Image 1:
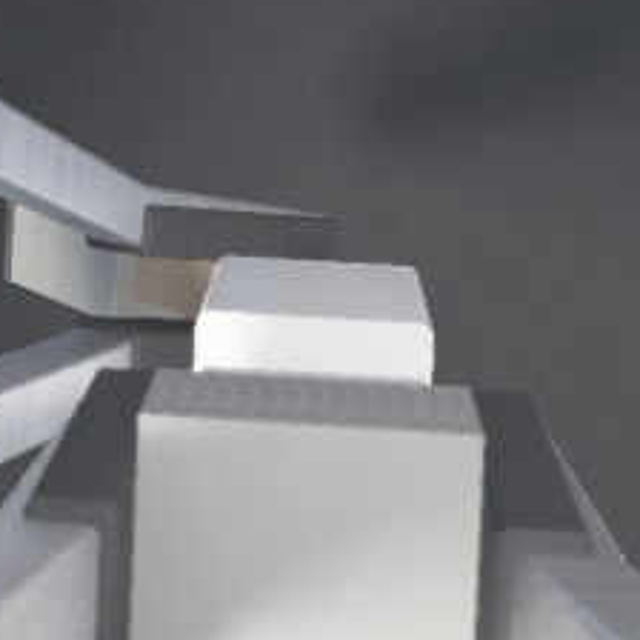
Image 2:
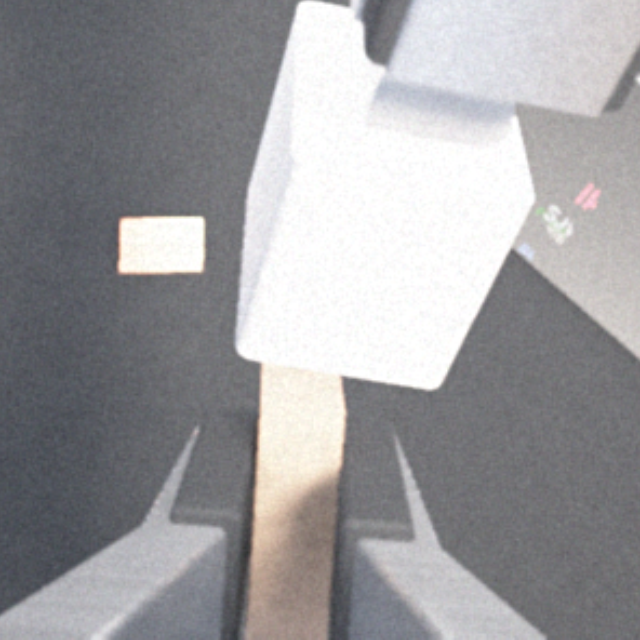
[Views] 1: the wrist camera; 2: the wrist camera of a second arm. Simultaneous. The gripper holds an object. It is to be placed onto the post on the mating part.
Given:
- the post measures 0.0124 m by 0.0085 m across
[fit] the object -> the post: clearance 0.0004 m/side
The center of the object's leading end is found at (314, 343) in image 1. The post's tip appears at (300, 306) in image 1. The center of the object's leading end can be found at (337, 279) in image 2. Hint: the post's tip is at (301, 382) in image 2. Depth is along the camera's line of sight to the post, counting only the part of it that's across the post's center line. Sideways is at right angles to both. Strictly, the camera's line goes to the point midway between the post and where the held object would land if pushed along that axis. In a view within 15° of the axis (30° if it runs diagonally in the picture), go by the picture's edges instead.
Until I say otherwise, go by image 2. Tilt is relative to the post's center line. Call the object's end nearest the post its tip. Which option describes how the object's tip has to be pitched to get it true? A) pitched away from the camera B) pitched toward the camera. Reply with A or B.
B

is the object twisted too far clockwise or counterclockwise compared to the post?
counterclockwise

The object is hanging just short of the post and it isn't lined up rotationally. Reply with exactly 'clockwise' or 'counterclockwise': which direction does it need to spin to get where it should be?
clockwise

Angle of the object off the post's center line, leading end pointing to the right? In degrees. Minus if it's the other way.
-10.8

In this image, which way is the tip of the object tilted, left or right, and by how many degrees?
Left, 10.8 degrees

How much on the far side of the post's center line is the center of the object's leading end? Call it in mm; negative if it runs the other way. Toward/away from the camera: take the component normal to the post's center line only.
-4.5

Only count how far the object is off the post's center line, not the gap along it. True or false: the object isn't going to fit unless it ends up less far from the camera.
False

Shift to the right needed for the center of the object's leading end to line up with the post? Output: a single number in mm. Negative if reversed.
-3.0

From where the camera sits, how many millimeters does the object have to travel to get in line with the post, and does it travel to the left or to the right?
3.0 mm, to the left
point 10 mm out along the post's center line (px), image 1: (336, 316)
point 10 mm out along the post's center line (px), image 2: (308, 294)
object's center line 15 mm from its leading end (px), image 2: (378, 171)
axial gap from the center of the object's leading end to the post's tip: 13.6 mm
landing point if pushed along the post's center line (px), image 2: (328, 404)
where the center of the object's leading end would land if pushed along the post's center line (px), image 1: (265, 327)

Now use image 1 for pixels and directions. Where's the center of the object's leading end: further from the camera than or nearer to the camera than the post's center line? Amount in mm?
nearer, 3.9 mm

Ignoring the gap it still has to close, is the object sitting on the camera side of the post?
Yes

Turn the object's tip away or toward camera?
toward

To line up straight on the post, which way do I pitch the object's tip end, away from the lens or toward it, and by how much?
Toward the lens, 24.0°
